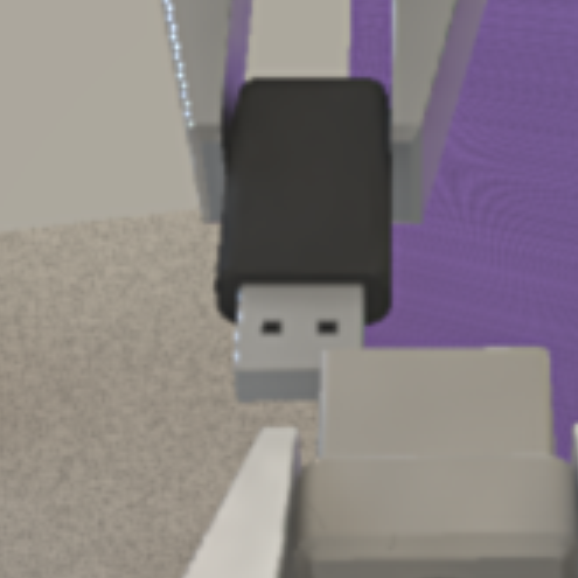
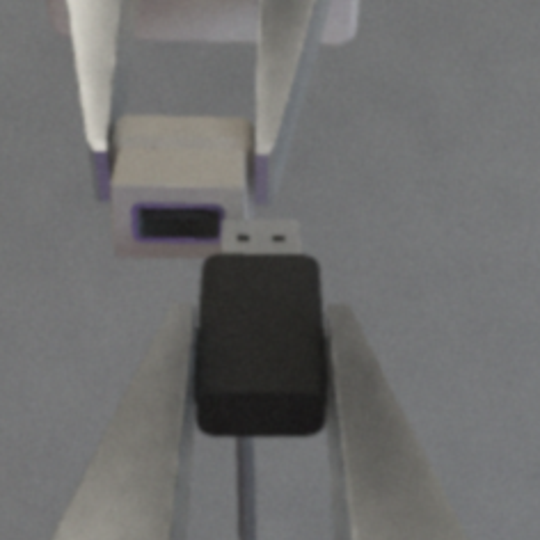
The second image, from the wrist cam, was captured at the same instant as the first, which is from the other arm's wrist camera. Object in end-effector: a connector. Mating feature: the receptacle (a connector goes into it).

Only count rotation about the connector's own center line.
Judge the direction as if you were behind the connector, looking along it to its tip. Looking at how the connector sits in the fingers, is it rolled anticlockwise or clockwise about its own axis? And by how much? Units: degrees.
0.0 degrees
